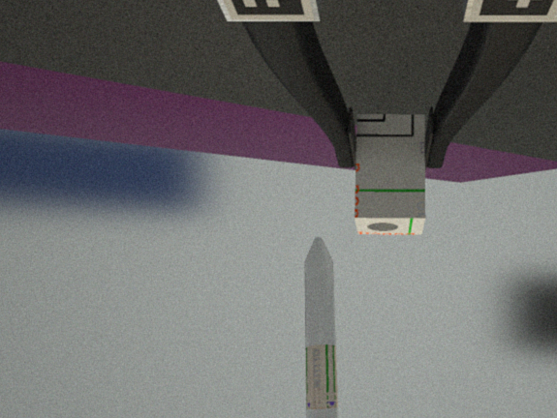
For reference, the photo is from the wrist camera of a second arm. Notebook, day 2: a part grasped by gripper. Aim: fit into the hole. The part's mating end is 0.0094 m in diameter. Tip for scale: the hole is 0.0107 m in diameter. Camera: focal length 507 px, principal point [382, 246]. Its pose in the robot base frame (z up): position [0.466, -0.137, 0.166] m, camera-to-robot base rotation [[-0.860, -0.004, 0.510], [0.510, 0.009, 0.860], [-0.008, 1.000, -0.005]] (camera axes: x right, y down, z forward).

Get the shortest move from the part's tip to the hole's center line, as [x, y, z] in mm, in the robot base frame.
[-16.8, 13.8, 0.9]

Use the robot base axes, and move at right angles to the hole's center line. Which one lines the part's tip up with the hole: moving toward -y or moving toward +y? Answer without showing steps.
+y

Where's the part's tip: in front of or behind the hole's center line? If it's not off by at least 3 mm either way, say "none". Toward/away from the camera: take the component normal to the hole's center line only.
none

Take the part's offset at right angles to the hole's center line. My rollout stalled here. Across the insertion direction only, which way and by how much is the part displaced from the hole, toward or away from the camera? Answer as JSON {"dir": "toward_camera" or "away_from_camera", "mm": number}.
{"dir": "toward_camera", "mm": 2.0}

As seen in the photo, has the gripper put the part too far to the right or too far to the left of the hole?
It has put it too far to the left.

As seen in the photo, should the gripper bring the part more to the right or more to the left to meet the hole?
It should bring it more to the right.

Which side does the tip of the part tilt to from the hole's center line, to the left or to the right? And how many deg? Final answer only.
left, 4°

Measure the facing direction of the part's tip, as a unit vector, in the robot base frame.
[0.23, 0.25, -0.94]

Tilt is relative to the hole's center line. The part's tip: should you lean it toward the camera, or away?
toward

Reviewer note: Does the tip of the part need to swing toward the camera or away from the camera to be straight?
The tip needs to swing 6° toward the camera.
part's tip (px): [318, 238]
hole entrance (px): [382, 227]
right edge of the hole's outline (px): [398, 227]
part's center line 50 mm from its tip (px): [321, 392]
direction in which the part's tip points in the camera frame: [-0.06, -0.94, 0.34]
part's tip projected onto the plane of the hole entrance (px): [319, 223]
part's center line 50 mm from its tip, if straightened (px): [311, 393]
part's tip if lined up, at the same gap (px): [382, 241]
